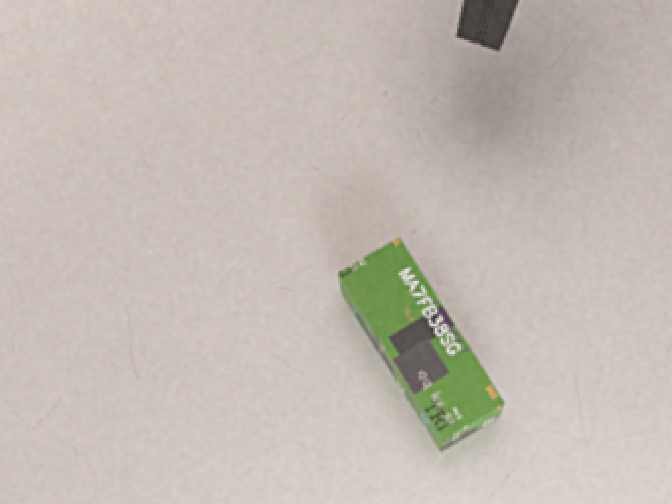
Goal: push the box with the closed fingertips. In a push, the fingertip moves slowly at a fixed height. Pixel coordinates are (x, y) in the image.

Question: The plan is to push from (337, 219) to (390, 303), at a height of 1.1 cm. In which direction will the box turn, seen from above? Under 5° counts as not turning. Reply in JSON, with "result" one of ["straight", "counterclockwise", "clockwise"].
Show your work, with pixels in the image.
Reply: In the image, it goes mostly down.
The center of mass is at (420, 346).
The push's line passes through the center of mass.
Pushing down, through the center of mass, slides it with almost no turn.
Answer: {"result": "straight"}
